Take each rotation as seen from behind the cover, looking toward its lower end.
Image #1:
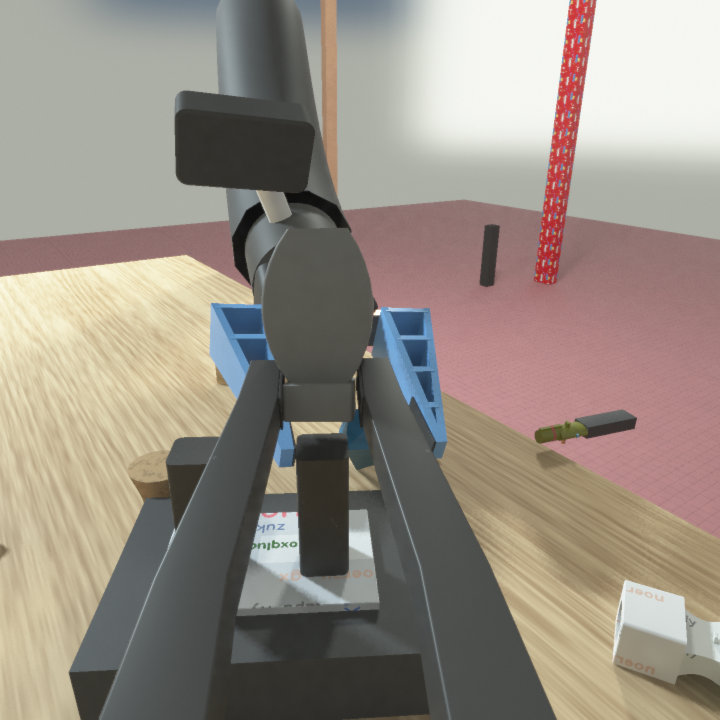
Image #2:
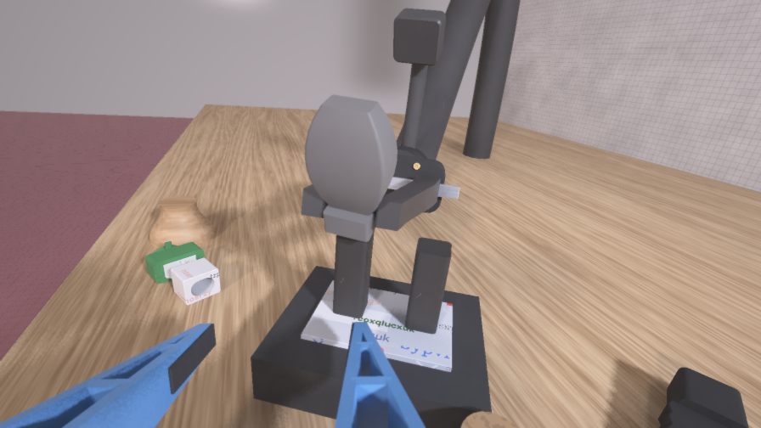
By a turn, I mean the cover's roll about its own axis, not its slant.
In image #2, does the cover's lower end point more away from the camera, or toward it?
Away

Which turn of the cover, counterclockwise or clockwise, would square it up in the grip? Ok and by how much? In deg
Counterclockwise, 6°

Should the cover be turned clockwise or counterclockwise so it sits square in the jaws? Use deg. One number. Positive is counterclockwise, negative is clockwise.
6
